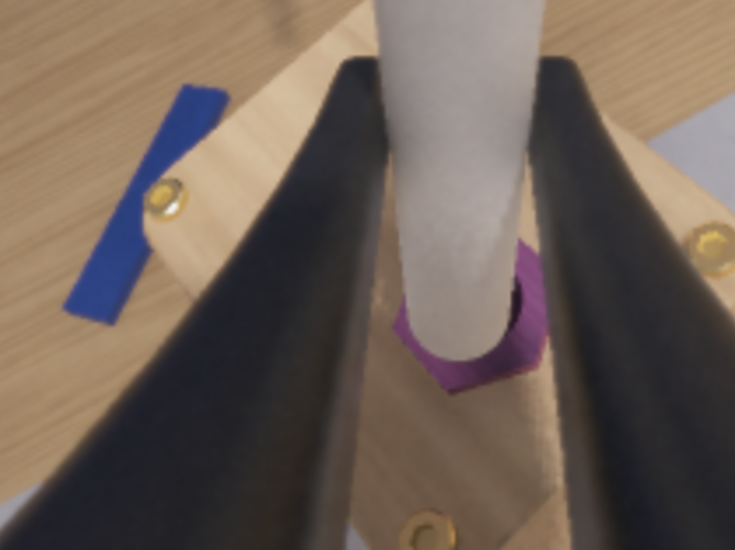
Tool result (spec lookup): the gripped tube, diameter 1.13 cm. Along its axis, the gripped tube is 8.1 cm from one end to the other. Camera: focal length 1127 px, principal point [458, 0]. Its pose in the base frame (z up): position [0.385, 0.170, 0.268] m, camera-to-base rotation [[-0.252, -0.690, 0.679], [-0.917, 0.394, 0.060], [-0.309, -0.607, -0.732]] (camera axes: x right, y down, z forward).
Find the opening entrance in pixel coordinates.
[475, 302]
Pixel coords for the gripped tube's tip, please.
[458, 309]
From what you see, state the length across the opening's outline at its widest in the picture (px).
99 px
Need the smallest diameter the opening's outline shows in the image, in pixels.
86 px
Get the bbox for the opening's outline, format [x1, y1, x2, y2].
[429, 257, 523, 350]
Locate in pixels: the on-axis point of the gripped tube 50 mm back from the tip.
[458, 82]
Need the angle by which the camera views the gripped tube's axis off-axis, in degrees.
19.0 deg
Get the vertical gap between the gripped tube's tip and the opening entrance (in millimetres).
8.1 mm
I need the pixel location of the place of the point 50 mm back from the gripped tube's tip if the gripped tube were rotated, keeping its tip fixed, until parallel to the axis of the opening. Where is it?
[261, 49]
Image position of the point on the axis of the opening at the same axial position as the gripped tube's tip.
[454, 273]
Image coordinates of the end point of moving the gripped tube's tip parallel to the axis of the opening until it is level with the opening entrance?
[480, 337]
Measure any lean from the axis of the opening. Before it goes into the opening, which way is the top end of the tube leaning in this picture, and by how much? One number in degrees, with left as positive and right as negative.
-17.9°
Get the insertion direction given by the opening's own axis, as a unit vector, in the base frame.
[0.00, 0.00, -1.00]
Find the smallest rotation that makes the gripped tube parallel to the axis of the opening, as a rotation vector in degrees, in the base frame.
[-16, 10, 0]
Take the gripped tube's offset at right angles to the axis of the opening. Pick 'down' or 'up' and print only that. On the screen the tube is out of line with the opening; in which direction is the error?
down
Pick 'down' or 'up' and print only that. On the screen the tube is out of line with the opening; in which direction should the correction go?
up
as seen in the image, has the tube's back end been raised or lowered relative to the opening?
it's been lowered.
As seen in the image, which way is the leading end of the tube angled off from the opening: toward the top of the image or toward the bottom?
top
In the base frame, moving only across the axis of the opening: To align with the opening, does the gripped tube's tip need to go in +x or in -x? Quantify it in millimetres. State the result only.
+x, 4.3 mm
